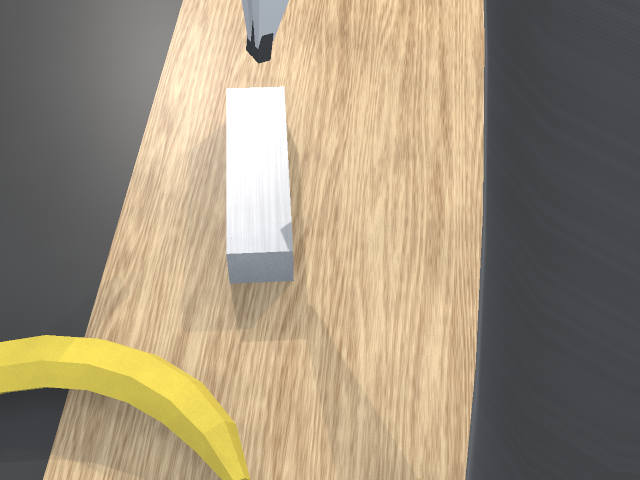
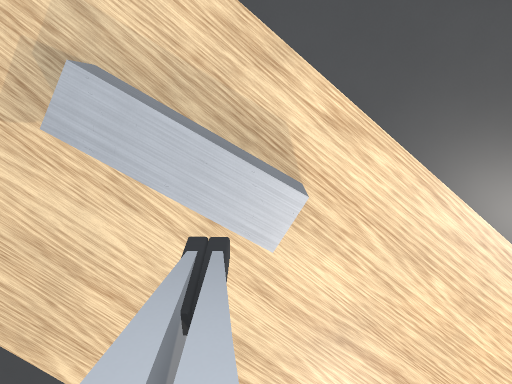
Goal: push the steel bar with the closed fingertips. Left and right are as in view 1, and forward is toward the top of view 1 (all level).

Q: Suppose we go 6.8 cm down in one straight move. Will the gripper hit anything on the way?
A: Yes.
